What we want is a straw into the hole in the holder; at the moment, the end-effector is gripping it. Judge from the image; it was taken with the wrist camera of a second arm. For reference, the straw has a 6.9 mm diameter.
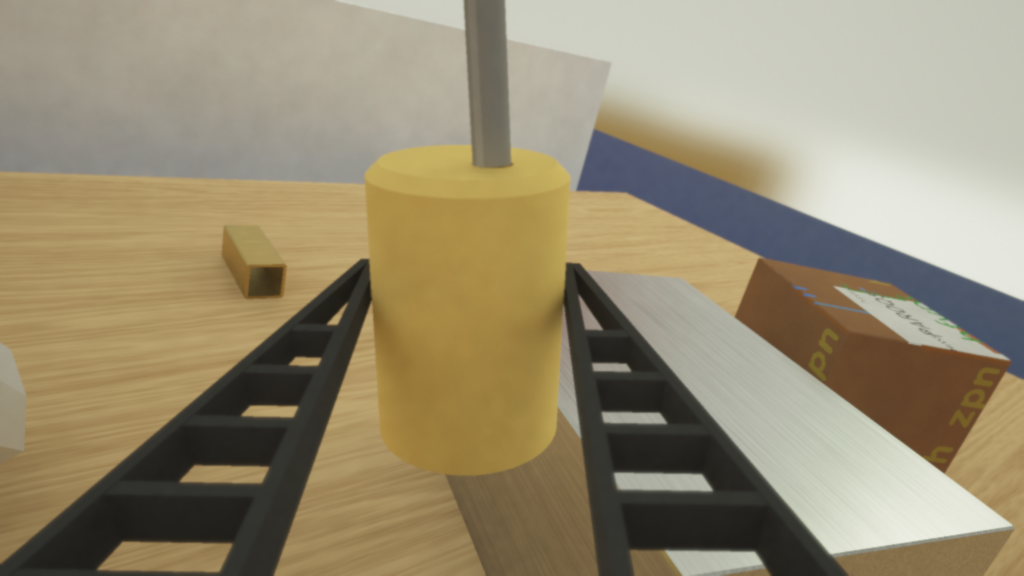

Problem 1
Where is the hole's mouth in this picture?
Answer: (492, 163)
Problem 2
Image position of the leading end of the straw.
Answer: (491, 164)
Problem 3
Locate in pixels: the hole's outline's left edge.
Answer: (470, 163)
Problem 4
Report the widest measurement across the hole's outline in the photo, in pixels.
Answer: 43
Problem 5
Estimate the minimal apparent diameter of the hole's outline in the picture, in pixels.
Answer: 9
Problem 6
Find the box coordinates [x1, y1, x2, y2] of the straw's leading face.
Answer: [472, 161, 511, 167]
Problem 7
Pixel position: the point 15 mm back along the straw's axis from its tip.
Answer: (487, 74)
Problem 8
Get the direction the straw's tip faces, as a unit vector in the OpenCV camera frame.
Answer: [0.04, 0.94, 0.33]
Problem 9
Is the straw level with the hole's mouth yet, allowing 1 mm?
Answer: Yes
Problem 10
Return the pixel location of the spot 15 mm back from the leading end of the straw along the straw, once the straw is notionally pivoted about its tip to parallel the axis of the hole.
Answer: (493, 74)
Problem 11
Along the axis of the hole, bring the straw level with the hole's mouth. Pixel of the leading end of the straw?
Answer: (491, 166)
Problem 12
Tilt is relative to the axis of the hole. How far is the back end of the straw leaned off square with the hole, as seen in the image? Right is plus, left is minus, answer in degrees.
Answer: -3°
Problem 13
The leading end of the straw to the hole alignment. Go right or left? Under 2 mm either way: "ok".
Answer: ok
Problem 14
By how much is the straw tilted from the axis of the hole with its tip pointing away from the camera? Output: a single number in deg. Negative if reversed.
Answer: -3
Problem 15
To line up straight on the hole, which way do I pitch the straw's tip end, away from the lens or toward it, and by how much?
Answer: Away from the lens, 3°
